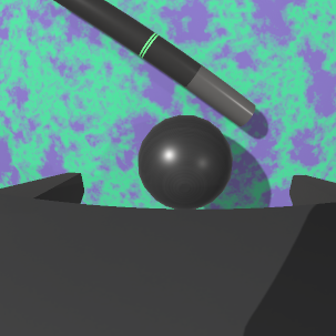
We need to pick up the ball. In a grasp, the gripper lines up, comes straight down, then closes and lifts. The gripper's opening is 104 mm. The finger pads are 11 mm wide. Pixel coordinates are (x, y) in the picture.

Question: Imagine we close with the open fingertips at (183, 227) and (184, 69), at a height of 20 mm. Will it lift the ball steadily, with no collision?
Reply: Yes
